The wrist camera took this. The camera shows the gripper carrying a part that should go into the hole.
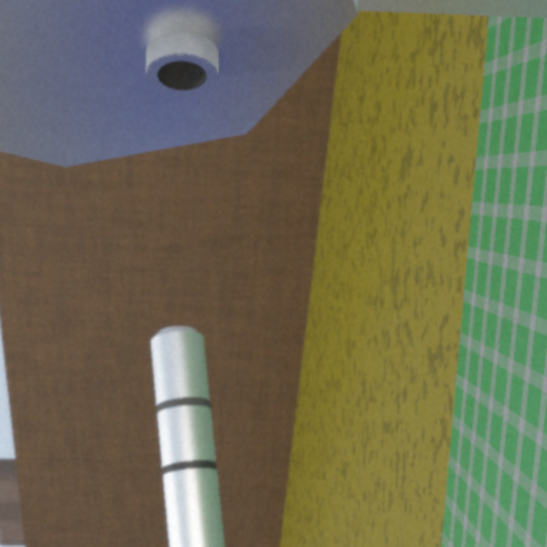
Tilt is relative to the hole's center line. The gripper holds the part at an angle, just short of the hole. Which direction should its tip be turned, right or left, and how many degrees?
Right, 6 degrees
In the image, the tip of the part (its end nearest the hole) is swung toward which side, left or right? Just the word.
left
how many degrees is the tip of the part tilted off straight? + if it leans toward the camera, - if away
+2°
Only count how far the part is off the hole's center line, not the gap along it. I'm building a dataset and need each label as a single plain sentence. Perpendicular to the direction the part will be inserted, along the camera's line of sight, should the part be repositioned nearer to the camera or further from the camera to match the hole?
It should be repositioned further from the camera.
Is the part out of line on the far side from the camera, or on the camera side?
On the camera side, 4 mm.
